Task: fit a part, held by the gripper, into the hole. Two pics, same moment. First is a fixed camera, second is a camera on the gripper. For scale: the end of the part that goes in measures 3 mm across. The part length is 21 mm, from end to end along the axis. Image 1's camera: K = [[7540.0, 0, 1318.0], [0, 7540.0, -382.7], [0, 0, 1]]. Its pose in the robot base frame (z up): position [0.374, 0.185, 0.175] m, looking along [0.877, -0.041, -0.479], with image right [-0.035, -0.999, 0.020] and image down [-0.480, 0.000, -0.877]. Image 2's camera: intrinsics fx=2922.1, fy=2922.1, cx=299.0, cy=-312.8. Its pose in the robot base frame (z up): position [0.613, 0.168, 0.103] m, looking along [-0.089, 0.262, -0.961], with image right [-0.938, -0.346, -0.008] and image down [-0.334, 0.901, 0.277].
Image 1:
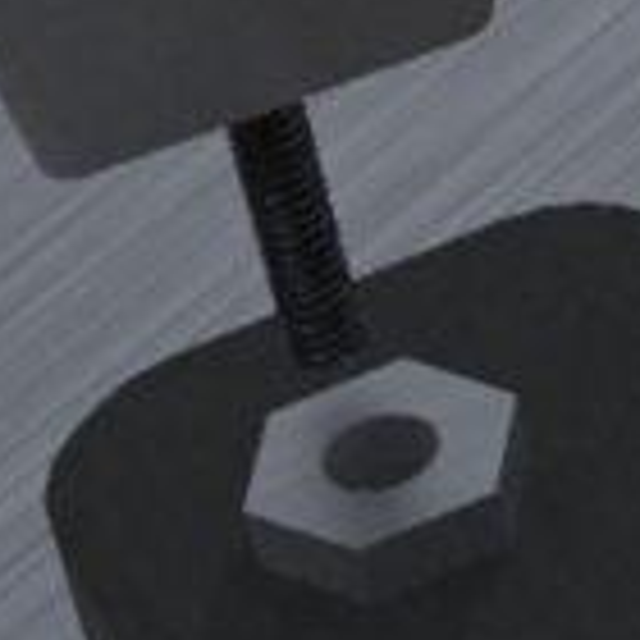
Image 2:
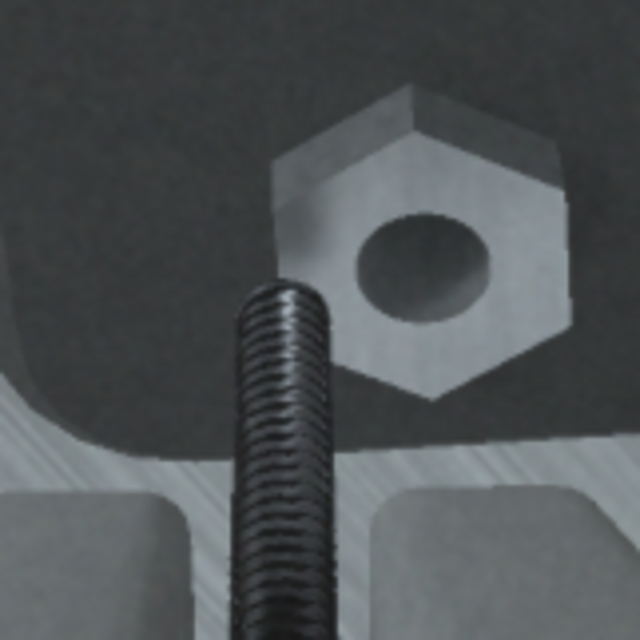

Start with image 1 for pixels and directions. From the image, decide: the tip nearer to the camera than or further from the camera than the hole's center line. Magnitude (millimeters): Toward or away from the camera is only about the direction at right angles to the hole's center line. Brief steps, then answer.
Image 1: tip at (328, 346), hole at (380, 452)
Image 2: tip at (283, 314), hole at (423, 268)
Let g be the gap along the axis, d the offset away from image 1's camera, and s the offset to the right in image 1
s ≈ -0.8 mm
In image 1 it looks 4.1 mm out along the axis: 0.79 g + 0.61 d = 4.1
In image 2 it looks -4.4 mm across the axis (right is positive): -0.98 d + 0.19 s = -4.4
Solving: g = 1.8 mm, d = 4.3 mm
Final answer: 4.3 mm further
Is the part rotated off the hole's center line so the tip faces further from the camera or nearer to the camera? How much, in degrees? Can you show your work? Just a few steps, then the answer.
Tip at (328, 346)
10 mm back along its center line: (267, 125)
If it were straight, that would be at (266, 125)
The difference has a component of 0.2 px further from the camera
At about 16.4 px/mm, that's 0.2 / 16.4 = 0.0 mm
Its tail end leans asin(0.0 / 10) = 0° that way
Final answer: 0°
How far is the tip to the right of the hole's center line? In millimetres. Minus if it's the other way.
-0.8
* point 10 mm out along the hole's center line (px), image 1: (319, 231)
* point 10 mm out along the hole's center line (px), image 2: (438, 490)
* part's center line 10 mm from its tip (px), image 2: (283, 544)
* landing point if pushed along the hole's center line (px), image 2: (283, 275)
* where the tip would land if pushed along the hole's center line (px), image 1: (339, 387)
